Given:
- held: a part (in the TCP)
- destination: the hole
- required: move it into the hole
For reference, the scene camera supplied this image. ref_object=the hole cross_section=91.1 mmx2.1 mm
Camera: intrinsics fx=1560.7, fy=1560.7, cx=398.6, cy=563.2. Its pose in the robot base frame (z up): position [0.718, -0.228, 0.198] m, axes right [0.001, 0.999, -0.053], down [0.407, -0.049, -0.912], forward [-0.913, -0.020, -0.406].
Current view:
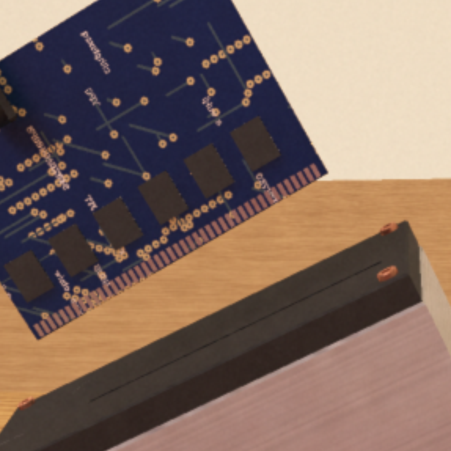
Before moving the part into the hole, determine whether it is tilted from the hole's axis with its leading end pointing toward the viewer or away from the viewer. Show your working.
If it were straight, the part would be seen about 82° from end-on
It's seen about 86° from end-on
Its back end leans 86 - 82 = 4° away from the viewer, so its leading end points toward the viewer
Answer: toward
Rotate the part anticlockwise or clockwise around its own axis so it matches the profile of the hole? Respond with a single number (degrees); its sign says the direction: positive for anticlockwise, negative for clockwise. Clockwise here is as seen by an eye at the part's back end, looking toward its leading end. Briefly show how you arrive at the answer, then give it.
Across its leading end, its midline runs from (45, 336) to (321, 177)
Matched to the hole, that would run from (45, 335) to (321, 177)
So it's rolled about 1° anticlockwise
Answer: -1
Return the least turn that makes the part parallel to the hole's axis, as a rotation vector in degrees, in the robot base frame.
[-3, 3, 1]
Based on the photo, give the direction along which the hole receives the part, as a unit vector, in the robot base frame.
[0.00, 0.39, -0.92]
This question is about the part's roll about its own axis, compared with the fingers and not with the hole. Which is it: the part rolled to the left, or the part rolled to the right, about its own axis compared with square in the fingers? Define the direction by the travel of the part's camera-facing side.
left
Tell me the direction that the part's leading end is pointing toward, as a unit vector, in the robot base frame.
[0.05, 0.44, -0.90]
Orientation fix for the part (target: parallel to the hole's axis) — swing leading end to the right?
no
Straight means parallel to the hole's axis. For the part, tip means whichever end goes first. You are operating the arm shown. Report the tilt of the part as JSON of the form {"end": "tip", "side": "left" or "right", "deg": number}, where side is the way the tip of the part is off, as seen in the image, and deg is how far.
{"end": "tip", "side": "right", "deg": 3}
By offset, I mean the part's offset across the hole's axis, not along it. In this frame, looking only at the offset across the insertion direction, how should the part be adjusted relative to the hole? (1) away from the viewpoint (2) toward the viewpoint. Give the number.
1
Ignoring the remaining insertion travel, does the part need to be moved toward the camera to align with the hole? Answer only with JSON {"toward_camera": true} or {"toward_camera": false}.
{"toward_camera": false}
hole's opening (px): (232, 333)
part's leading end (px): (180, 258)
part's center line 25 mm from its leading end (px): (129, 173)
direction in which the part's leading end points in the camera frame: [0.49, 0.82, 0.31]
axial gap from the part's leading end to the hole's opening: 25.6 mm
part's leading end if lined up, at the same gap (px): (187, 249)
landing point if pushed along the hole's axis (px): (226, 342)
